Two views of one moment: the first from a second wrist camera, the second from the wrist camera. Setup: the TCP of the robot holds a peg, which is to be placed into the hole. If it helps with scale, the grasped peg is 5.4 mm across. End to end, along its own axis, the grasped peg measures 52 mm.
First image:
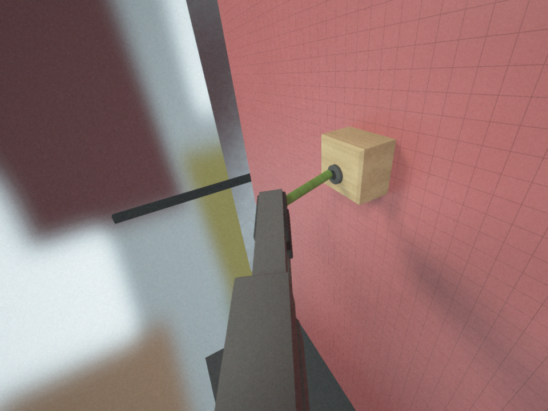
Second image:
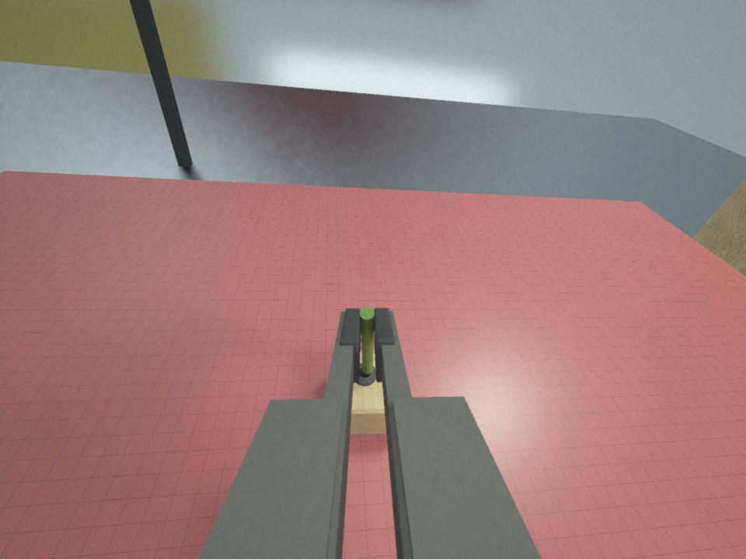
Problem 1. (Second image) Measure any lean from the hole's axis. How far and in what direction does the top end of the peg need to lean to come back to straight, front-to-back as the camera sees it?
12° away from the camera

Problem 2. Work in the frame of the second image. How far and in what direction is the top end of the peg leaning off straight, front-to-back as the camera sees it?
12° toward the camera

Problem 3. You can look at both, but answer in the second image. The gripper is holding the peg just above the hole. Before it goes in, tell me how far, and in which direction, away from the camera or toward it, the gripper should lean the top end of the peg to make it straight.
12 degrees, away from the camera

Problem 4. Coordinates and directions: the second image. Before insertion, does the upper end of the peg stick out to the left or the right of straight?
left

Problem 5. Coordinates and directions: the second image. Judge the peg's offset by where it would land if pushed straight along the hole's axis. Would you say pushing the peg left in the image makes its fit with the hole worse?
No

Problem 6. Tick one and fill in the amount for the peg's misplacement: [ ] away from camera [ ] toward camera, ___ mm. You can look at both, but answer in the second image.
Away from camera, 1 mm
